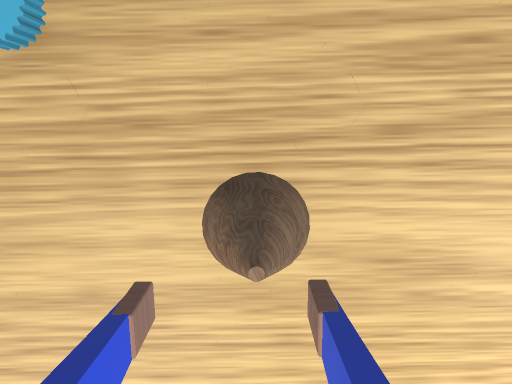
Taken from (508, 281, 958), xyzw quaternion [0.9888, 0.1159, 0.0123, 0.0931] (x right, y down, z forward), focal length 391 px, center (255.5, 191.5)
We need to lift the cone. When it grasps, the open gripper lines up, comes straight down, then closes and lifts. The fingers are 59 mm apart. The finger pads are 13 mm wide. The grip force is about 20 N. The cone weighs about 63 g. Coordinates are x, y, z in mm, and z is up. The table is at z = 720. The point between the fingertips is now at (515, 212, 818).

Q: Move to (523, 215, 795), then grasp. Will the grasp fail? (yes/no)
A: no

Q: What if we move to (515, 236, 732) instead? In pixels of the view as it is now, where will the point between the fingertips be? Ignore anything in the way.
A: (248, 195)

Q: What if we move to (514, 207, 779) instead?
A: (230, 271)

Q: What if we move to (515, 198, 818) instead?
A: (223, 331)

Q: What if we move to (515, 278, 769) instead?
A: (267, 127)

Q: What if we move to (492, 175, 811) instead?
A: (158, 360)
